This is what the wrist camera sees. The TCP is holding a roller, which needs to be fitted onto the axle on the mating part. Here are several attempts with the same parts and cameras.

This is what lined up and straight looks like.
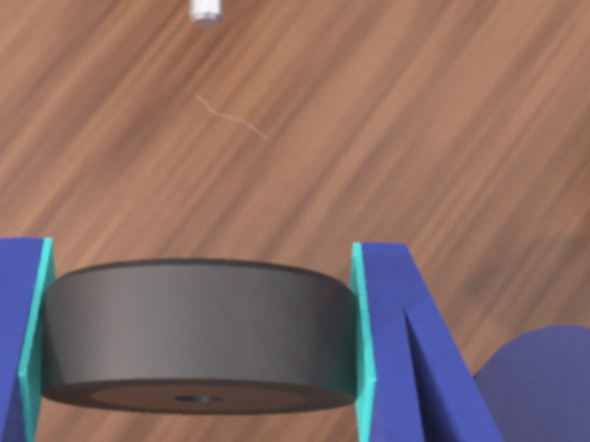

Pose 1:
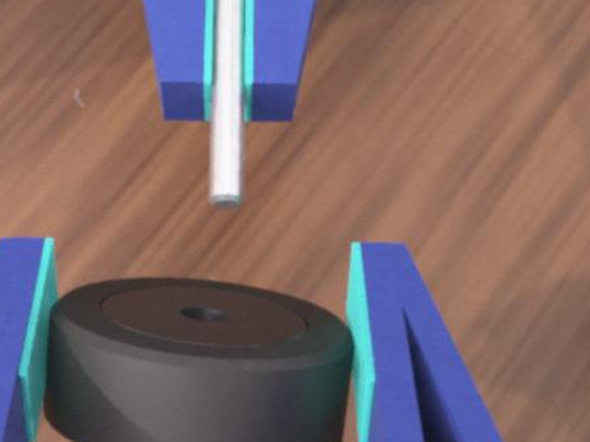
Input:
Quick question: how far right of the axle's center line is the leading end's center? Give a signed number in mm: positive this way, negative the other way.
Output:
-1.9

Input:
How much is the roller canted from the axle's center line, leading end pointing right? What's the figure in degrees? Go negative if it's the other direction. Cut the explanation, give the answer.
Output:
5

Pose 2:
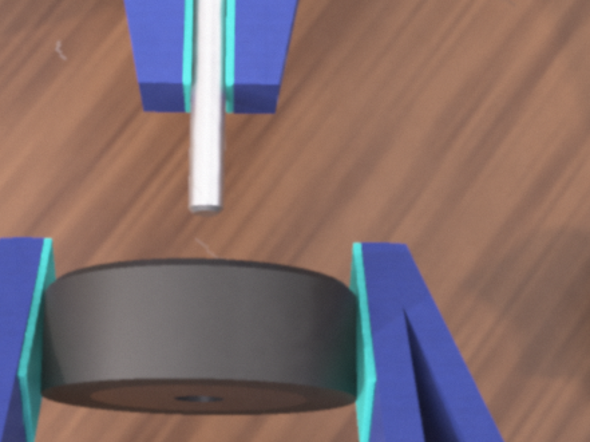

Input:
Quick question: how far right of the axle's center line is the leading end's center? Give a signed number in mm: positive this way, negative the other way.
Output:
-0.3

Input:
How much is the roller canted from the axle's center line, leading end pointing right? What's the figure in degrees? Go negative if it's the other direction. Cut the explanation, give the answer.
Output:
0

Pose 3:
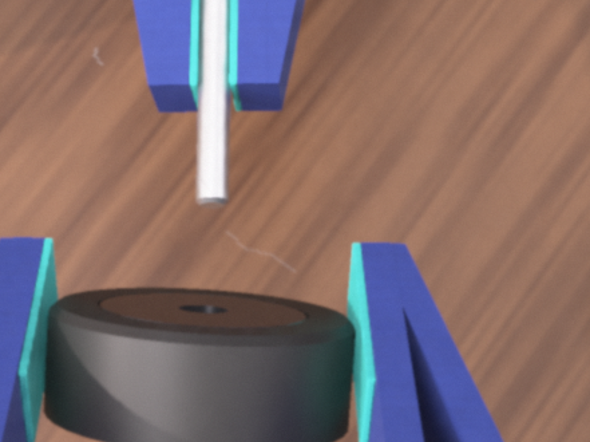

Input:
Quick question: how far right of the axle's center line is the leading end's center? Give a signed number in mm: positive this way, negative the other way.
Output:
-0.7

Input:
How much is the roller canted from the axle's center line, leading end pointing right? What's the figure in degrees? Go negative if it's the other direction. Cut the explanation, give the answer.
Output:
2

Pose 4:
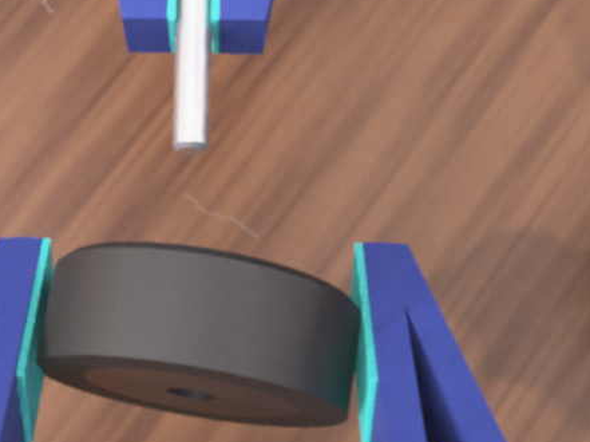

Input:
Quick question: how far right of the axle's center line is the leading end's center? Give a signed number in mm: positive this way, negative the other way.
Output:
2.0

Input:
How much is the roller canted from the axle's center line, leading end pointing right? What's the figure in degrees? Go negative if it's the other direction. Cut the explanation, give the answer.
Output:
8

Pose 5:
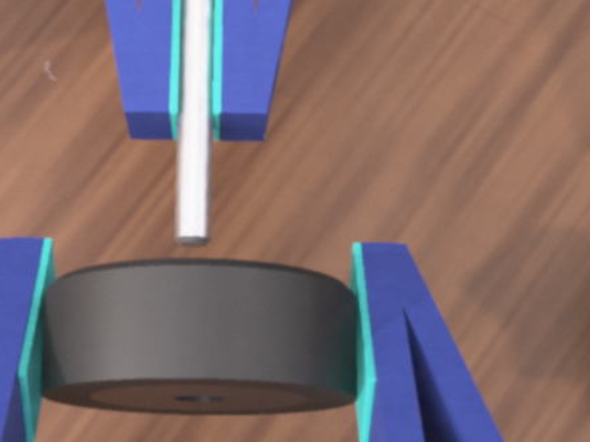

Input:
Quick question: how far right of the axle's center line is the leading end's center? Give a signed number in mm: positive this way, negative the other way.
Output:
0.9

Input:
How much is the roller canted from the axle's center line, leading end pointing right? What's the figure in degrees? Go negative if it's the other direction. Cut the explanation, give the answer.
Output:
0

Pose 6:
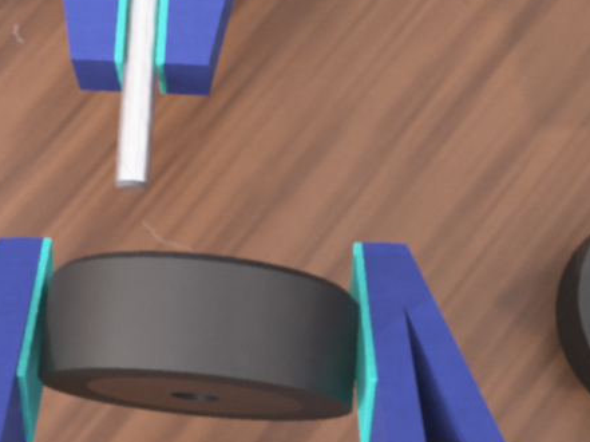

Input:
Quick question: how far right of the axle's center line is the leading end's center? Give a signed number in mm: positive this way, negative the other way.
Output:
7.6

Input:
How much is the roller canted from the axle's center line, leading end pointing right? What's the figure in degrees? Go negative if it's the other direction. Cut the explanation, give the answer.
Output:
3

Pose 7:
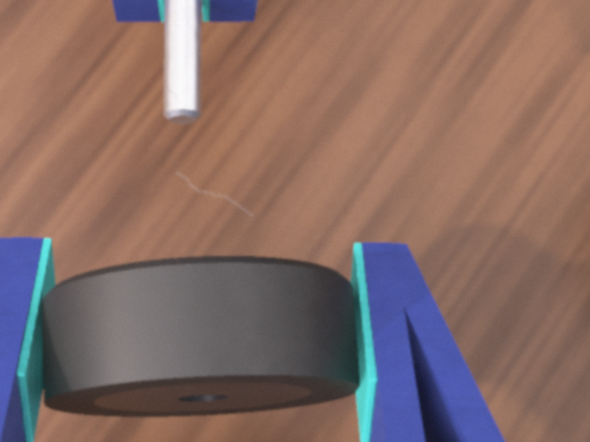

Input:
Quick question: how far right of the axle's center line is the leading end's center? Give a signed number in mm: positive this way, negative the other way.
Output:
1.4

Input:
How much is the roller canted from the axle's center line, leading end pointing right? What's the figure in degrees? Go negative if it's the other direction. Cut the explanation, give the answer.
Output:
-3
